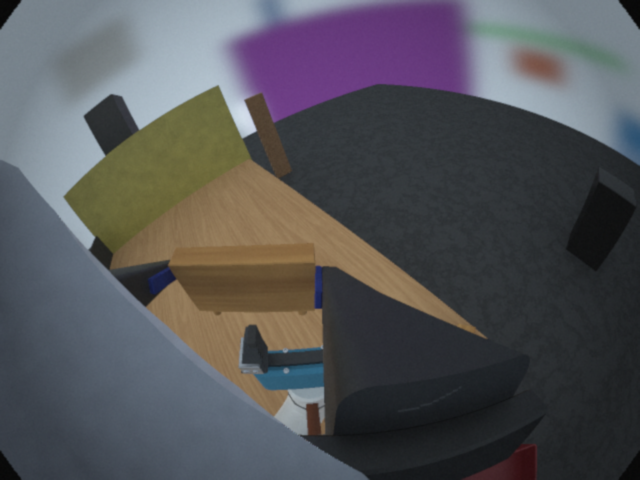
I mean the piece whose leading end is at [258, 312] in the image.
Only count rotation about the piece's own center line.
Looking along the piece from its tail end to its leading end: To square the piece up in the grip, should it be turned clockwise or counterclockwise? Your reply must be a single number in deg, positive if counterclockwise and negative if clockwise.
-4.5
